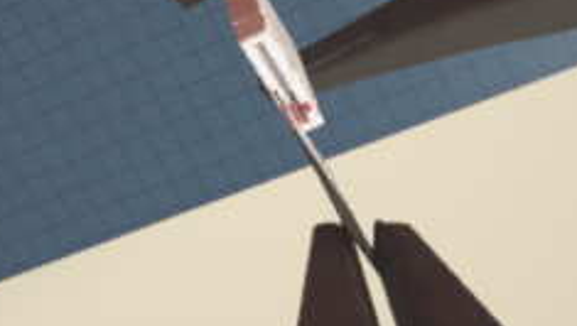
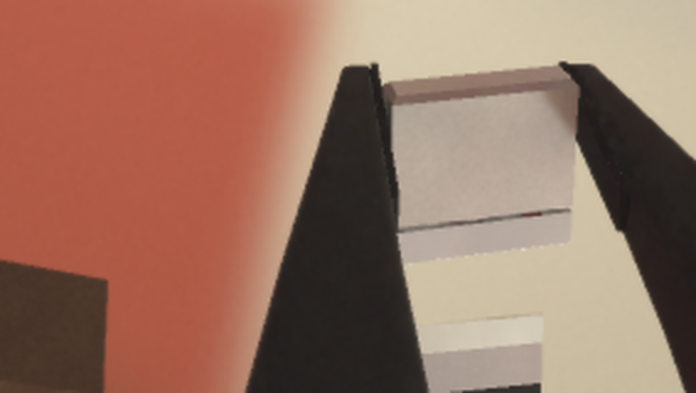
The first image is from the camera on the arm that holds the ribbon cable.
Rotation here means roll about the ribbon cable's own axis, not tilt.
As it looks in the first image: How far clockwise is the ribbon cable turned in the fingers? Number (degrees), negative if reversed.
-30

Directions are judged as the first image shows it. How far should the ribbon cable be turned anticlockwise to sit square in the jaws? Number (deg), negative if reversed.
-30

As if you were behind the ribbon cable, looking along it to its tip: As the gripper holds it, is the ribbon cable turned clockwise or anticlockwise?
Anticlockwise

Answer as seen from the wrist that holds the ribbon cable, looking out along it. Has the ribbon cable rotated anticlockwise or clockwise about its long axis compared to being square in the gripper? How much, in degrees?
Anticlockwise, 30 deg
